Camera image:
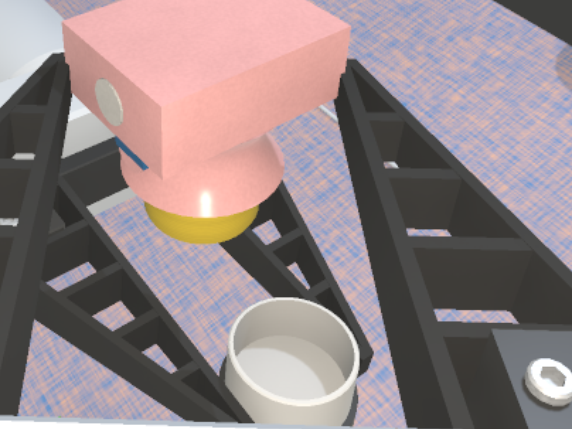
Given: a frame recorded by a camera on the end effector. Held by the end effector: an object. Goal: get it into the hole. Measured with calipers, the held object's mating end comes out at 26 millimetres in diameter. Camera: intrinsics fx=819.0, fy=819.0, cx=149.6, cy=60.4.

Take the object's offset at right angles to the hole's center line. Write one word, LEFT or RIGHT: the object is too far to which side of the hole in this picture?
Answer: LEFT

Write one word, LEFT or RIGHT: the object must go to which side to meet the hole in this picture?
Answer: RIGHT

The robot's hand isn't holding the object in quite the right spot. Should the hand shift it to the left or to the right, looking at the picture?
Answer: It should shift it to the right.

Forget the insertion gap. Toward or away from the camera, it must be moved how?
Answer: Toward the camera

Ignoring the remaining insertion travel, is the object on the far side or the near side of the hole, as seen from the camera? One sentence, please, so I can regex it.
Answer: It is on the far side.
